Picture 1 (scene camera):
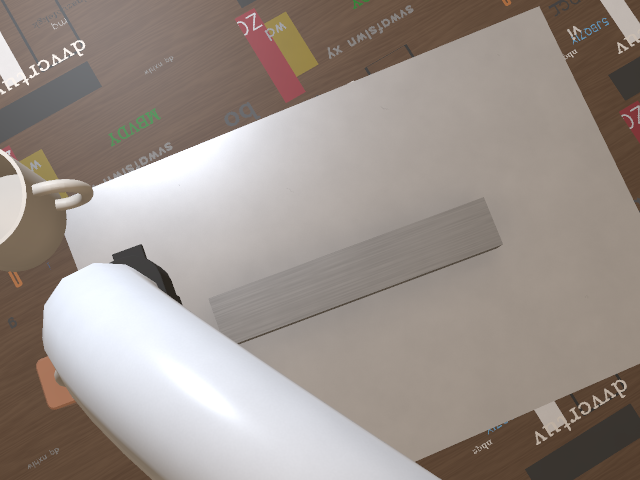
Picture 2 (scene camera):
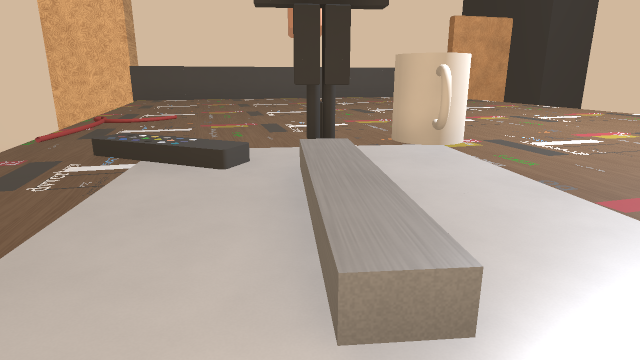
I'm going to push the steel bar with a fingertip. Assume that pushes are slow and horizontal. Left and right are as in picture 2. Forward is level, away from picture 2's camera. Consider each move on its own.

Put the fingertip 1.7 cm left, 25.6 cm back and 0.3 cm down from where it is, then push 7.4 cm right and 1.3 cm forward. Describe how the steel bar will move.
It slides, and turns counterclockwise by about 25° (seen from above).

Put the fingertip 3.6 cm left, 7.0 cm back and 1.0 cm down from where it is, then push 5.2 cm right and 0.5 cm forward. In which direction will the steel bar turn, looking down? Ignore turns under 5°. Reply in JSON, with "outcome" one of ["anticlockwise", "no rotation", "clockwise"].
{"outcome": "clockwise"}

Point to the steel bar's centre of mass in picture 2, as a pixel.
(345, 190)

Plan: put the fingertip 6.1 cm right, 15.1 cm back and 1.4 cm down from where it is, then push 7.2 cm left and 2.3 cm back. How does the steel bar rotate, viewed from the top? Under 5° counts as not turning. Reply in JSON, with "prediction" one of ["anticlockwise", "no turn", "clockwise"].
{"prediction": "clockwise"}

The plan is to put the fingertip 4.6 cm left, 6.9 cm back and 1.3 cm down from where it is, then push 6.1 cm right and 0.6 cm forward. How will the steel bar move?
It slides, and turns clockwise by about 15° (seen from above).

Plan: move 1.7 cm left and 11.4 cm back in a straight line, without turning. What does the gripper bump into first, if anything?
The steel bar
